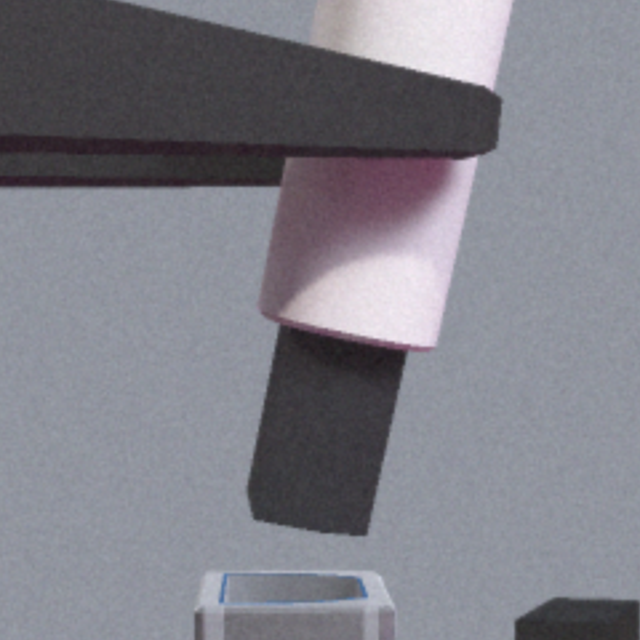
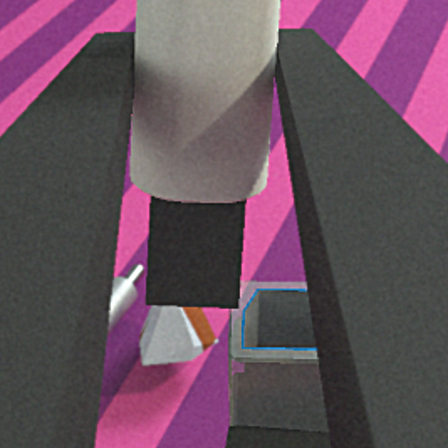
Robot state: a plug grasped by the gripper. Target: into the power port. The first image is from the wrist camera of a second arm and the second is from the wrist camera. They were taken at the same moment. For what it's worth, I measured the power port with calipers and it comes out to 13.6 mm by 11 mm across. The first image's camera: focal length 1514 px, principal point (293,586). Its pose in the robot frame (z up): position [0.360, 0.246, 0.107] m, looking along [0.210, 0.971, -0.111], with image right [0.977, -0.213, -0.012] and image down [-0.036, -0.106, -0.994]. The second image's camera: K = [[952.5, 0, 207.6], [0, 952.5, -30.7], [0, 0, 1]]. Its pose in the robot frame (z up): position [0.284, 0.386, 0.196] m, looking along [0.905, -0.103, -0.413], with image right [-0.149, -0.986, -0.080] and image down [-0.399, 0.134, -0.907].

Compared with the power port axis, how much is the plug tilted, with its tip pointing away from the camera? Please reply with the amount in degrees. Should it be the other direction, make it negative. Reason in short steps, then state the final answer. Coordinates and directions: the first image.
If it were straight, the plug would be seen about 83° from end-on
It's seen about 80° from end-on
Its rear end leans 83 - 80 = 3° towards the camera, so its tip points away from the camera
So: 3

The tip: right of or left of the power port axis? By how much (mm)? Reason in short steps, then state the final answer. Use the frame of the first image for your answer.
Tip at (305,516), power port at (292,587)
Gap along the axis ≈ 4.1 mm
Pushed straight in, it lands at (305,561)
Its miss has a component of 12.2 px right
Scale that way ≈ 11.52 px/mm
Offset = 12.2 / 11.52 = 1.1 mm
So: right, 1.1 mm

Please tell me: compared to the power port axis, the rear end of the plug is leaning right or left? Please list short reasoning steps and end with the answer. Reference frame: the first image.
Tip at (305,516)
30 mm back along its center line: (375,182)
If it were straight, that would be at (304,176)
The difference has a component of 70.1 px right
At about 11.48 px/mm, that's 70.1 / 11.48 = 6.1 mm
Its rear end leans asin(6.1 / 30) = 12° that way, so its tip points left
So: right

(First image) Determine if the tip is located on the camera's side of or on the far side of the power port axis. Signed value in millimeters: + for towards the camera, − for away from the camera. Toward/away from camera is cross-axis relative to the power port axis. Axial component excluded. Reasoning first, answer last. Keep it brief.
The first image: tip at (305,516), power port at (292,587)
The second image: tip at (191,287), power port at (292,318)
Let g be the gap along the axis, d the offset away from the first image's camera, and s the offset to the right in the first image
s ≈ 1.1 mm
In the first image it looks 6.5 mm out along the axis: 0.99 g + 0.17 d = 6.5
In the second image it looks -14.4 mm across the axis (right is positive): -1.0 d - 0.03 s = -14.4
Solving: g = 4.1 mm, d = 14.4 mm
So: -14.4

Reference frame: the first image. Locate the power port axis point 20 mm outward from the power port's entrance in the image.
(292,341)

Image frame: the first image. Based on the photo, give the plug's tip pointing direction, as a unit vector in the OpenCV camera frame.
[-0.20, 0.95, 0.23]

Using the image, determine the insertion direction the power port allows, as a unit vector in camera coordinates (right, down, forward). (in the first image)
[0.00, 0.99, 0.17]

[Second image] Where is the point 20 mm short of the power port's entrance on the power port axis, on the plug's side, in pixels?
(294,205)

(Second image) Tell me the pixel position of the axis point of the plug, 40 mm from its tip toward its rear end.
(207,19)

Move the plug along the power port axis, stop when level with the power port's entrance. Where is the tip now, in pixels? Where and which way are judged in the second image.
(192,309)

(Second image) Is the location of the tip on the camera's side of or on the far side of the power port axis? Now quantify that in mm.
far side, 1.7 mm

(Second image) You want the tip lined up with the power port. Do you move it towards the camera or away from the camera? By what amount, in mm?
towards, 1.7 mm
